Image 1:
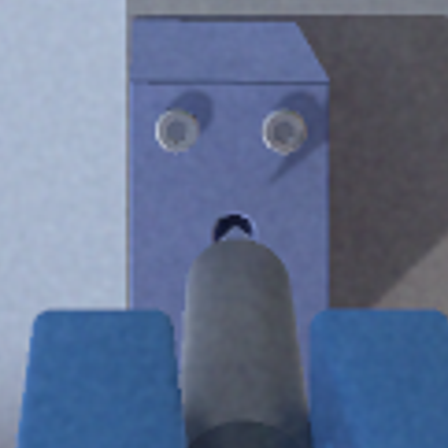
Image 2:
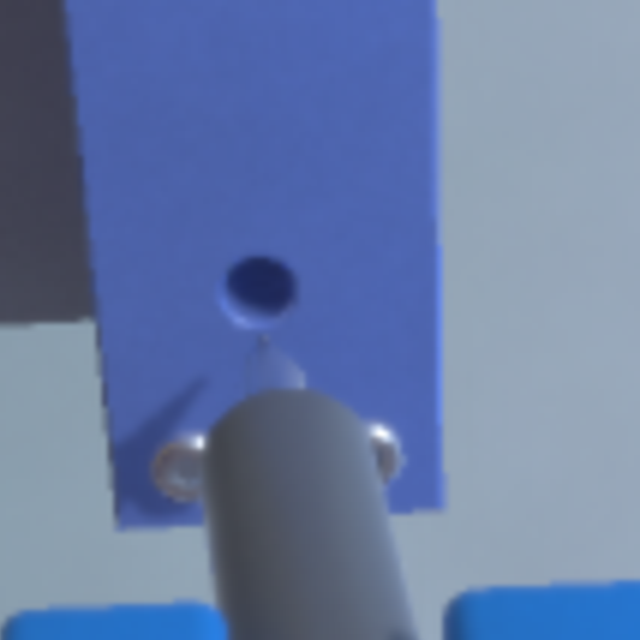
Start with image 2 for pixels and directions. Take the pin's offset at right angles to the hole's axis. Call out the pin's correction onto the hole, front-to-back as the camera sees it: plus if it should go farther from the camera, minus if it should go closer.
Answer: -1.9 mm

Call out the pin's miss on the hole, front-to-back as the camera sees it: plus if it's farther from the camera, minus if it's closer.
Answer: +1.9 mm

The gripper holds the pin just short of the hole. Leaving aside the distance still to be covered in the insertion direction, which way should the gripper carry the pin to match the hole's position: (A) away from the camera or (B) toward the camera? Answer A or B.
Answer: B

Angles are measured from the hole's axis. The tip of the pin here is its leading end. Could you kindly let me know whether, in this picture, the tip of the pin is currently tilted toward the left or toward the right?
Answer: The tip is tilted toward the left.

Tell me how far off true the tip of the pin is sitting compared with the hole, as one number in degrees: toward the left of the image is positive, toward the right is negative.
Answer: 3°

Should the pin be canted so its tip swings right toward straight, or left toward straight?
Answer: Right
